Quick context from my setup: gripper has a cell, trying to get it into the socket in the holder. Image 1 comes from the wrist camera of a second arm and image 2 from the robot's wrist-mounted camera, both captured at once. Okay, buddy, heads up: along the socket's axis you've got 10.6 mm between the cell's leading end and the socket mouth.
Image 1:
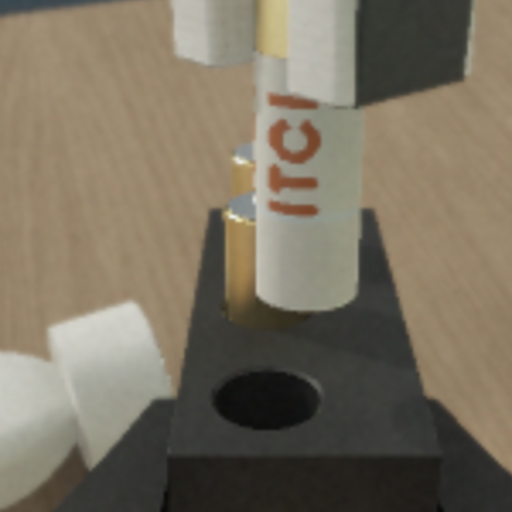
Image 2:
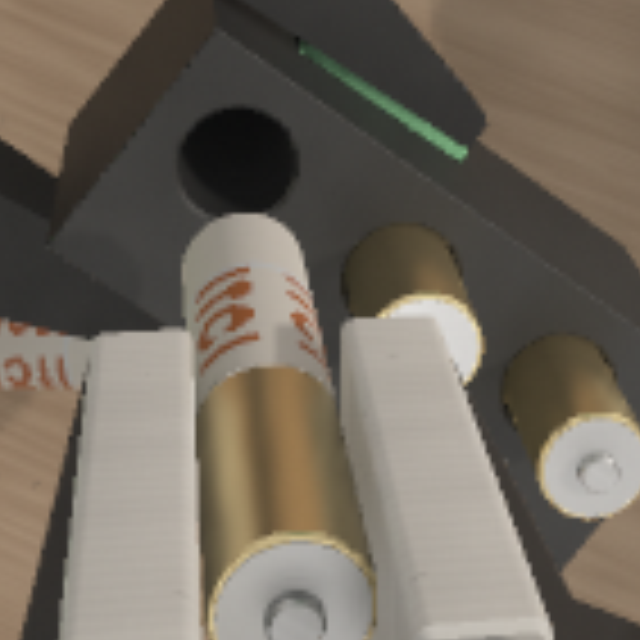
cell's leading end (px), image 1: [306, 291]
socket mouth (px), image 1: [267, 396]
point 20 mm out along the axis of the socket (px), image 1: [267, 219]
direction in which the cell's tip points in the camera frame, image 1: [-0.01, 0.94, 0.34]
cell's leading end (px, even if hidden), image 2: [242, 267]
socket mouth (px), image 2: [236, 165]
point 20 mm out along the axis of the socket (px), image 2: [247, 260]
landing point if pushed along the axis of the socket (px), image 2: [237, 217]
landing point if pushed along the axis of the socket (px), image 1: [304, 379]
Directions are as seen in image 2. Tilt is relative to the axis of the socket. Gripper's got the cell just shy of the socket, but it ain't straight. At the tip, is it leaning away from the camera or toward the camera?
Toward
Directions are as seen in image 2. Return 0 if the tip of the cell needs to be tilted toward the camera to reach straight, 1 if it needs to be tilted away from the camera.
1
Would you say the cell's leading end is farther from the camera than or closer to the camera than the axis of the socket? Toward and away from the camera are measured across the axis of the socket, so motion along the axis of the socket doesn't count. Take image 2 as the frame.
farther
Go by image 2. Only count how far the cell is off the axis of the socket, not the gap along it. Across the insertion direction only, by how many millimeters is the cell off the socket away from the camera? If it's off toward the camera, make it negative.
+5 mm
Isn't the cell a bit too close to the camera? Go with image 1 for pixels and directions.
No
